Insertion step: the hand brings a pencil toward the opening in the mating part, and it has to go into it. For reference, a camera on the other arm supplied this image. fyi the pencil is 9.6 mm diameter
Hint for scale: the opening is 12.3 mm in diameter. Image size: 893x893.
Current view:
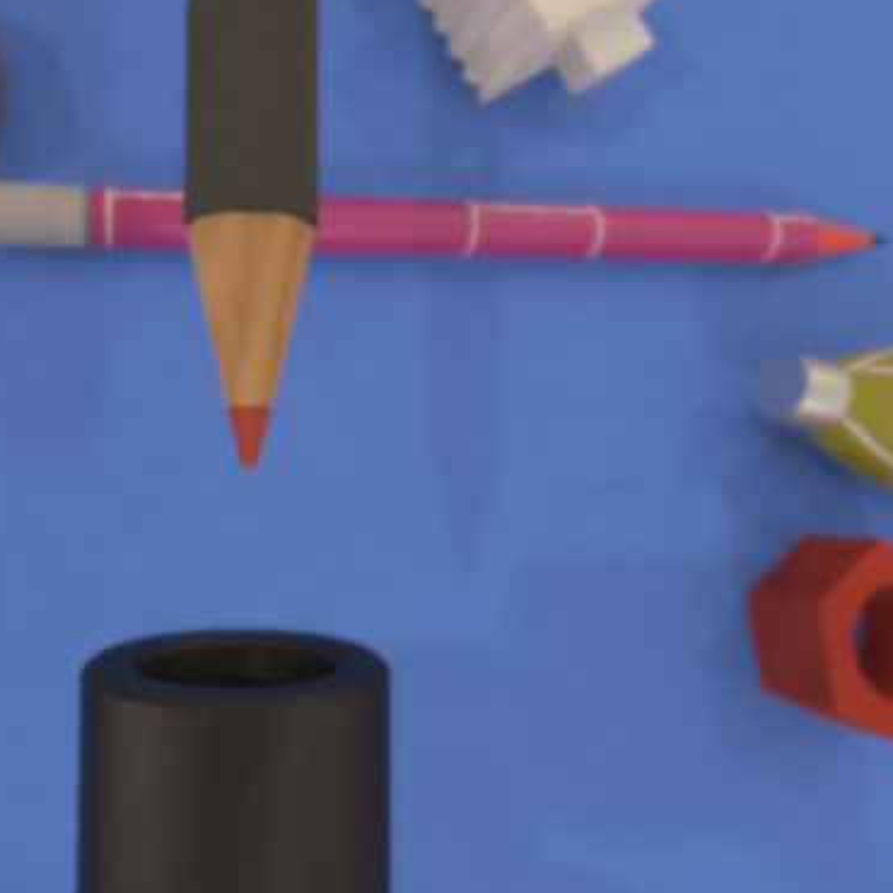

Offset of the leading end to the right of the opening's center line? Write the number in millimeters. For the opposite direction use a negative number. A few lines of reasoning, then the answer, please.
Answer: Leading end at [248, 466], opening at [237, 658]
Gap along the axis ≈ 11.7 mm
Pushed straight in, it lands at [247, 654]
Its miss has a component of 10.2 px to the right
Scale that way ≈ 16.17 px/mm
Offset = 10.2 / 16.17 = 0.6 mm
Answer: 0.6
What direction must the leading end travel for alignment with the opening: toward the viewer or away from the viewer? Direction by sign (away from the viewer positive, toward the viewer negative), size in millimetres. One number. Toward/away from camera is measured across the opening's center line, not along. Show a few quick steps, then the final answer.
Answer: Leading end at [248, 466], opening at [237, 658]
Gap along the axis ≈ 11.7 mm
Pushed straight in, it lands at [247, 654]
Its miss has a component of 3.3 px away from the viewer
Scale that way ≈ 3.85 px/mm
Offset = 3.3 / 3.85 = 0.9 mm
Answer: -0.9
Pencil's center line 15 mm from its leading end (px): [250, 234]
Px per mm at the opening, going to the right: 16.3
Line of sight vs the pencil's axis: 89°
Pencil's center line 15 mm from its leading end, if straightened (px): [250, 234]
